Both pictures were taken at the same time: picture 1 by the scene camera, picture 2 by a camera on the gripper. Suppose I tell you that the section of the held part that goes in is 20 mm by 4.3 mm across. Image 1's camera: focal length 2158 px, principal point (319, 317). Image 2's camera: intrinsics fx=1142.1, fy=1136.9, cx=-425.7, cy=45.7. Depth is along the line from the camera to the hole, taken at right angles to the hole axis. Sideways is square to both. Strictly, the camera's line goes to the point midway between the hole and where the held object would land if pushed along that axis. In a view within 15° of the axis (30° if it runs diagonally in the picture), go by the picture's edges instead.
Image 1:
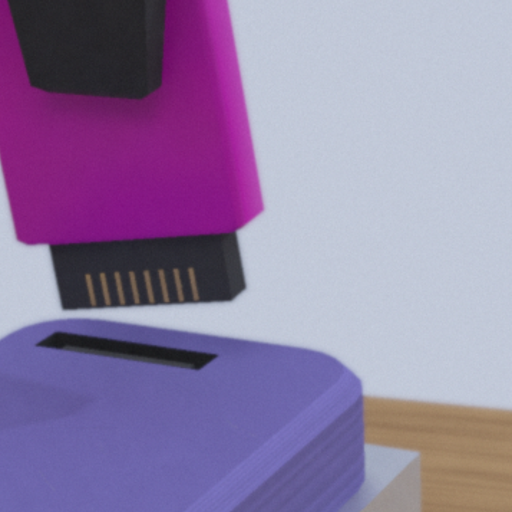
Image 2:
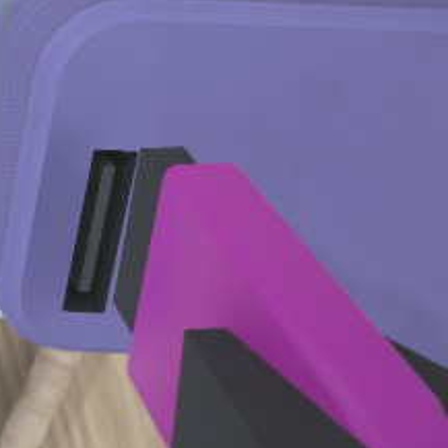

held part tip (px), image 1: (153, 300)
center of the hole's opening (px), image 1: (125, 350)
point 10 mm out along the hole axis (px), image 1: (120, 263)
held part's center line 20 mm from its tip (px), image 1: (118, 117)
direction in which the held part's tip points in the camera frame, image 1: [0.16, 0.94, 0.29]
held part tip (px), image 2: (145, 225)
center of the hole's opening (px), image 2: (99, 233)
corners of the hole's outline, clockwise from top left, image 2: (93, 149), (138, 151), (104, 313), (61, 311)
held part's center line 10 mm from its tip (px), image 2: (187, 287)
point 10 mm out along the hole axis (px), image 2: (136, 280)
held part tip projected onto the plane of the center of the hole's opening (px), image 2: (119, 196)
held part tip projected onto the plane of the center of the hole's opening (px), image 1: (157, 360)
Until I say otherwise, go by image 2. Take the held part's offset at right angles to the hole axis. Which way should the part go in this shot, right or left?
It should go left.
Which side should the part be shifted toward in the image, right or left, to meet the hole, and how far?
Left, 4.3 mm
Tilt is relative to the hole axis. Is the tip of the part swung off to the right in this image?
Yes.
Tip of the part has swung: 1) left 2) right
2
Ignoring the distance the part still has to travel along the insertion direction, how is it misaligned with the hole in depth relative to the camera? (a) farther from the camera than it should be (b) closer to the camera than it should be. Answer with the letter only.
b
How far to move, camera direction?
2.4 mm away from the camera.
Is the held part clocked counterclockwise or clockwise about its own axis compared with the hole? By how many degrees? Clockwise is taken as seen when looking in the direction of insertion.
counterclockwise, 5.7°
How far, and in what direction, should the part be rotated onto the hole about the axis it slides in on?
5.7 degrees clockwise
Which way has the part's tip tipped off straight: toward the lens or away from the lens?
Toward the lens, by 6.1°.
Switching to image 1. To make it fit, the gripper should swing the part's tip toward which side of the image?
Left
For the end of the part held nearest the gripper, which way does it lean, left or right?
left
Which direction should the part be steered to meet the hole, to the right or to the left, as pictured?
It should be steered to the left.
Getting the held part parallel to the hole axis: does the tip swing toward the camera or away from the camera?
away
